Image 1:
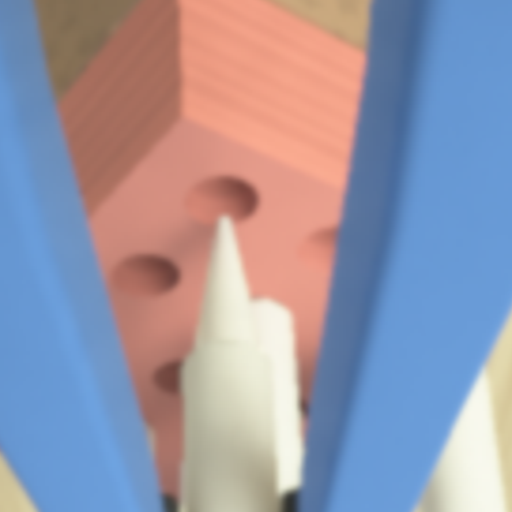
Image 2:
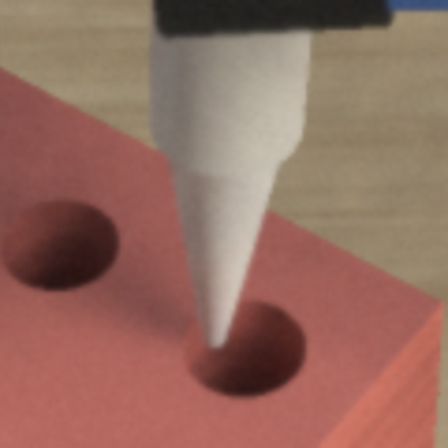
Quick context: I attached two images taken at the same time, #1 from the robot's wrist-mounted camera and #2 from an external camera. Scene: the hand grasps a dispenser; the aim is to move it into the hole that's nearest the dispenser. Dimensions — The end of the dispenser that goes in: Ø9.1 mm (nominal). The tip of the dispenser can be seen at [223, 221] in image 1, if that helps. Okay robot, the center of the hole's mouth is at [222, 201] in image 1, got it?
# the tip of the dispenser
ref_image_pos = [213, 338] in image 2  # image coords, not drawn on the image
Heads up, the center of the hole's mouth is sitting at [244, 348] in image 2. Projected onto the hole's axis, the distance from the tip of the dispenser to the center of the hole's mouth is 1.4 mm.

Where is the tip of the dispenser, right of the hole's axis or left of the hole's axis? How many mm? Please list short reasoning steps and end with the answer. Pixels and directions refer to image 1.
Tip at [223, 221], hole at [222, 201]
Gap along the axis ≈ 1.4 mm
Pushed straight in, it lands at [223, 213]
Its miss has a component of 0.3 px right
Scale that way ≈ 7.42 px/mm
Offset = 0.3 / 7.42 = 0.0 mm
=> 0.0 mm
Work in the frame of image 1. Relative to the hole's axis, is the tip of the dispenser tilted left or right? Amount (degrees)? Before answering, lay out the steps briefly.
Tip at [223, 221]
30 mm back along its center line: [229, 400]
If it were straight, that would be at [232, 408]
The difference has a component of 3.0 px left
At about 7.98 px/mm, that's 3.0 / 7.98 = 0.4 mm
Its back end leans asin(0.4 / 30) = 1° that way, so its tip points right
=> Right, 1°
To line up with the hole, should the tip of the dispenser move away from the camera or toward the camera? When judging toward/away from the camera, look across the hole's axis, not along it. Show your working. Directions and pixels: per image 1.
Image 1: tip at [223, 221], hole at [222, 201]
Image 2: tip at [213, 338], hole at [244, 348]
Let g be the gap along the axis, d the offset away from image 1's camera, and s the offset to the right in image 1
s ≈ 0.0 mm
In image 1 it looks 2.7 mm out along the axis: 0.76 g + 0.65 d = 2.7
In image 2 it looks -2.5 mm across the axis (right is positive): -1.0 d - 0.01 s = -2.5
Solving: g = 1.4 mm, d = 2.5 mm
=> Toward
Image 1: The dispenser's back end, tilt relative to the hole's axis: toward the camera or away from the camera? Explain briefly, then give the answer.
Tip at [223, 221]
30 mm back along its center line: [229, 400]
If it were straight, that would be at [232, 408]
The difference has a component of 7.9 px toward the camera
At about 4.27 px/mm, that's 7.9 / 4.27 = 1.9 mm
Its back end leans asin(1.9 / 30) = 4° that way, so its tip points away from the camera
=> Toward
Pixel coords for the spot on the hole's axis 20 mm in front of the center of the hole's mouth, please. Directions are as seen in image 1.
[228, 323]
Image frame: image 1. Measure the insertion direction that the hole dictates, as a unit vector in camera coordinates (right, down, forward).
[-0.03, -0.89, 0.45]
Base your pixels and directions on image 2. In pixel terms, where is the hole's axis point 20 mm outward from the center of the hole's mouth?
[240, 182]
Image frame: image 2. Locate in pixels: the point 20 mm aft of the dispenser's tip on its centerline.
[223, 168]
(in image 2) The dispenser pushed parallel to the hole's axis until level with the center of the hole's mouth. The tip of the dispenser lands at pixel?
[214, 349]
